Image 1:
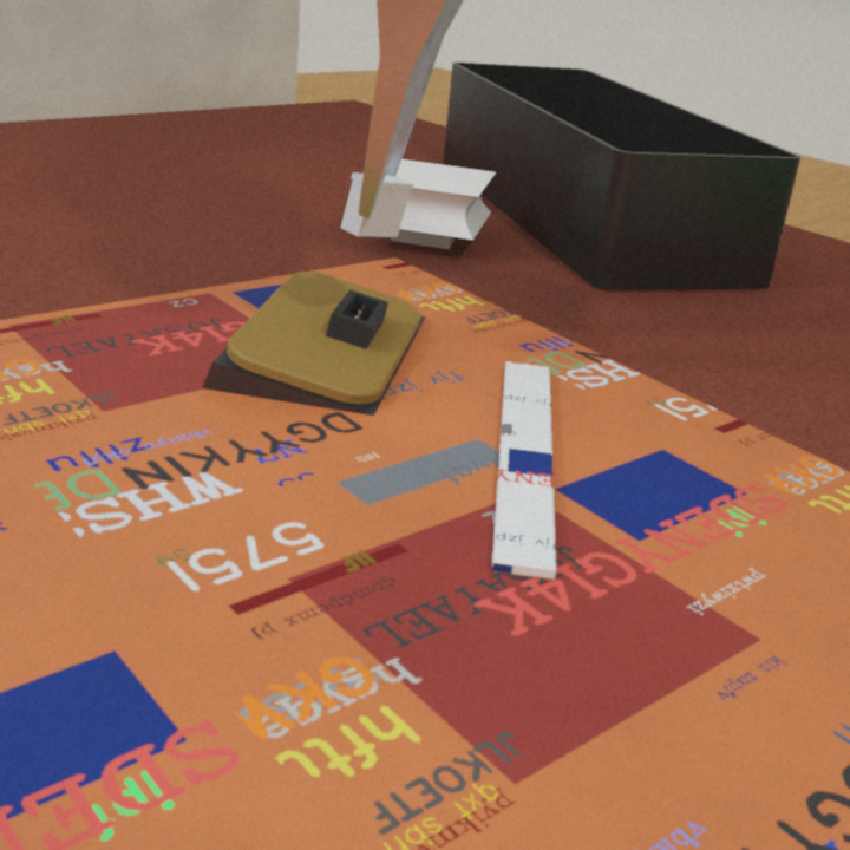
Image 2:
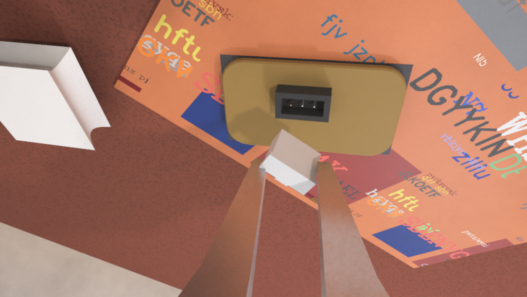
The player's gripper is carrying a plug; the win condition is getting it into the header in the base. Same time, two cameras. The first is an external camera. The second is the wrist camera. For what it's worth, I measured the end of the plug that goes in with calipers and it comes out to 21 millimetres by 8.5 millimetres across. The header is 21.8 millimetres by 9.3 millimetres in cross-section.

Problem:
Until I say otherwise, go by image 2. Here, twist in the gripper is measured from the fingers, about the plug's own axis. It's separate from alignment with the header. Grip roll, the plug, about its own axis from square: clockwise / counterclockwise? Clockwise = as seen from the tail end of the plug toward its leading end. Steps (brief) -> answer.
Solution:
Across its leading end, its midline runs from (277, 134) to (315, 159)
Square in the fingers, that would run from (274, 143) to (319, 150)
So it's rolled about 31° clockwise
So: clockwise

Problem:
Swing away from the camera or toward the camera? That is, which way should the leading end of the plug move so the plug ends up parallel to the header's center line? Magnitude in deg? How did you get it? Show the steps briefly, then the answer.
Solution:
Leading end at (296, 146)
10 mm back along its center line: (292, 160)
If it were straight, that would be at (294, 160)
The difference has a component of 0.3 px away from the camera
At about 1.78 px/mm, that's 0.3 / 1.78 = 0.2 mm
Its tail end leans asin(0.2 / 10) = 1° that way, so its leading end points toward the camera
So: away, 1°

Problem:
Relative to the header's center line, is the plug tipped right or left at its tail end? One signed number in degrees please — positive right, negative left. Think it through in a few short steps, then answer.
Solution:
Leading end at (296, 146)
10 mm back along its center line: (292, 160)
If it were straight, that would be at (294, 160)
The difference has a component of 2.2 px left
At about 2.34 px/mm, that's 2.2 / 2.34 = 0.9 mm
Its tail end leans asin(0.9 / 10) = 5° that way, so its leading end points right
So: -5

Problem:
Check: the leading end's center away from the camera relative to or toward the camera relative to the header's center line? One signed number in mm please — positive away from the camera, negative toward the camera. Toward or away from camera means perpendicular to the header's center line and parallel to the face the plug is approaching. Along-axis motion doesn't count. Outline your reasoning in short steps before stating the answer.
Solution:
Image 2: leading end at (296, 146), header at (302, 107)
Image 1: leading end at (369, 233), header at (360, 307)
Let g be the gap along the axis, d the offset away from image 2's camera, and s the offset to the right in image 2
s ≈ 0.6 mm
In image 2 it looks 17.7 mm out along the axis: 0.52 g + 0.85 d = 17.7
In image 1 it looks 26.0 mm out along the axis: 0.93 g + 0.09 d - 0.37 s = 26.0
Solving: g = 27.8 mm, d = 3.8 mm
So: +3.8

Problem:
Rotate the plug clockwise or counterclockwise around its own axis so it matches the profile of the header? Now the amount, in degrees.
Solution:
counterclockwise, 31°

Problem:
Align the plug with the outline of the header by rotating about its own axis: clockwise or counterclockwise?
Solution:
counterclockwise

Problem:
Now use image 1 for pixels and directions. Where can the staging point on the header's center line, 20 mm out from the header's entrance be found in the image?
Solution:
(374, 256)

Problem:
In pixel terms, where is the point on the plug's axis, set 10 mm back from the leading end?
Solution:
(376, 205)

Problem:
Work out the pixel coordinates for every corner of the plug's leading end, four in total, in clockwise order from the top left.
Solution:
(340, 228), (380, 229), (397, 237), (357, 237)

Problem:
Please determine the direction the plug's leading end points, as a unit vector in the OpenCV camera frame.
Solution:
[-0.27, 0.89, 0.37]

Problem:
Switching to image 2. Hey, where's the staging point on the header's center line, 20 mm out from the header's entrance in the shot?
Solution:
(298, 129)

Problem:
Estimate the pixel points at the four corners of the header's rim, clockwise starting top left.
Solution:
(281, 98), (324, 101), (323, 117), (280, 113)

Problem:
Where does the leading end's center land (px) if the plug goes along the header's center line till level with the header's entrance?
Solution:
(302, 114)

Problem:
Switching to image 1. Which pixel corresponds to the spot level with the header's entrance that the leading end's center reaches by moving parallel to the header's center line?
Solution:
(350, 304)

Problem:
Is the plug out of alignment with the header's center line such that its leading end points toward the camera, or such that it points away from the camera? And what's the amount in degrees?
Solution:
toward, 5°

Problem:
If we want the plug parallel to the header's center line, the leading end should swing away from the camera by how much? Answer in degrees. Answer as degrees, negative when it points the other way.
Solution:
+5
